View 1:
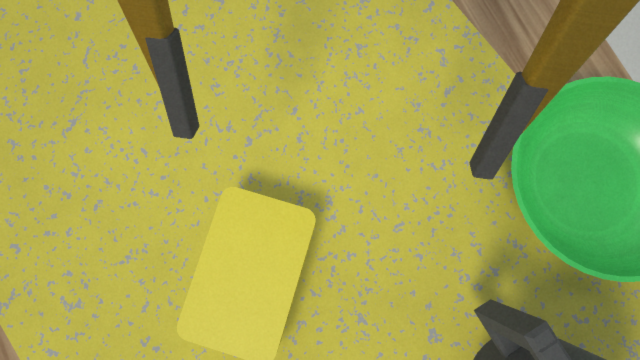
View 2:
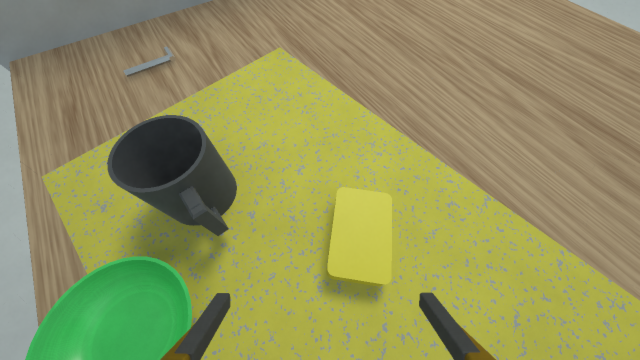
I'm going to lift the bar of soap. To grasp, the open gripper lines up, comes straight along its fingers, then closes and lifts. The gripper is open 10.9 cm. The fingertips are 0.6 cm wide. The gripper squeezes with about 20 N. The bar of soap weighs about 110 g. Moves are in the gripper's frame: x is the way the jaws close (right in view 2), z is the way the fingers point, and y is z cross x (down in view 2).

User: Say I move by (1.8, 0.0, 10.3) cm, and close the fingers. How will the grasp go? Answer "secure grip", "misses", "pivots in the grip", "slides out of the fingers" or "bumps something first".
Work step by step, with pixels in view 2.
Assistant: Open fingertips: (286, 235) and (393, 236)
Their height above the table: 1.2 cm
Way in: clear.
The fingers overlap it by 1.9 cm from their tips.
Width at the pads: 5.9 cm
Once gripped, the pads press on it about 10° from head-on.
Weight: about 110 g
Center of mass: (359, 234)
The pads can hold that.
Answer: secure grip

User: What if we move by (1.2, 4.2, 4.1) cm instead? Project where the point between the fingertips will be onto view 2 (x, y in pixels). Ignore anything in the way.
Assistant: (338, 317)

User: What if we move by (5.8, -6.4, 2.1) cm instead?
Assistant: (415, 185)
